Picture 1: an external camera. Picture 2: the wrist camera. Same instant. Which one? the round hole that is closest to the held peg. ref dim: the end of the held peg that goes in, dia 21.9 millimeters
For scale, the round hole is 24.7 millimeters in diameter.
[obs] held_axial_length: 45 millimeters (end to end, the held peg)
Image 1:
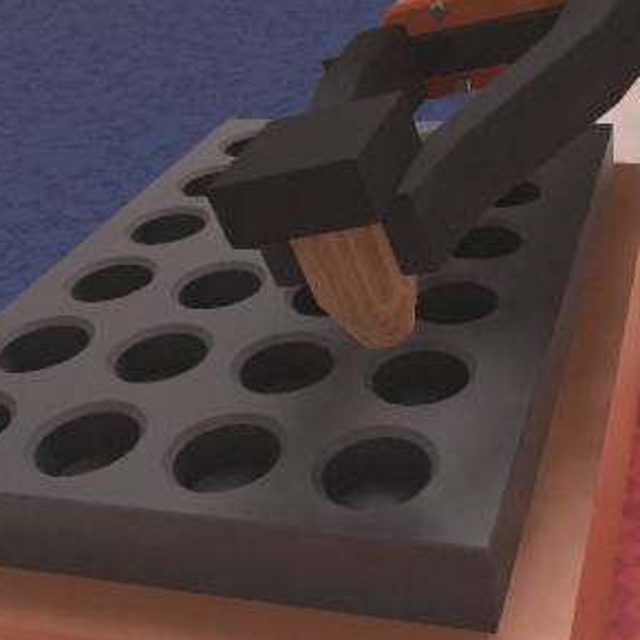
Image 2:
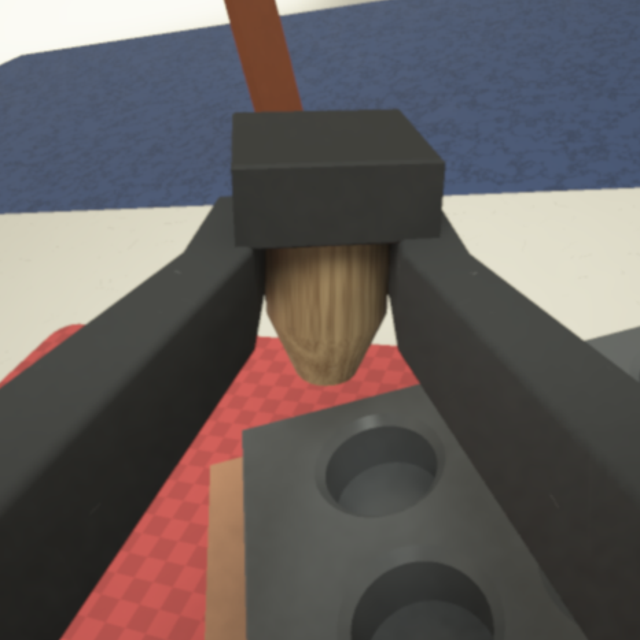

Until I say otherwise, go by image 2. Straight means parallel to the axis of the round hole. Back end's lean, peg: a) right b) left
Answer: a

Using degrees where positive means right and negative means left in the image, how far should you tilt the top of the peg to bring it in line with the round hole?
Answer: -13°

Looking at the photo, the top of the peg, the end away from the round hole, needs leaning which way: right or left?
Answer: left

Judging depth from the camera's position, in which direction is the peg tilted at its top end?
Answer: Away from the camera's position

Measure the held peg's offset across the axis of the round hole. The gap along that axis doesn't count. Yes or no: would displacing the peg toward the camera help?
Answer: No

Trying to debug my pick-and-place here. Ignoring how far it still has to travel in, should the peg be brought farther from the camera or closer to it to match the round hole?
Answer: Farther

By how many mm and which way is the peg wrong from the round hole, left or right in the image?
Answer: 5.3 mm left

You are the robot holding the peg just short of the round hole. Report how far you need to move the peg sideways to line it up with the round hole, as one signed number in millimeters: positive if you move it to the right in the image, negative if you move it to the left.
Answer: +5.3 mm
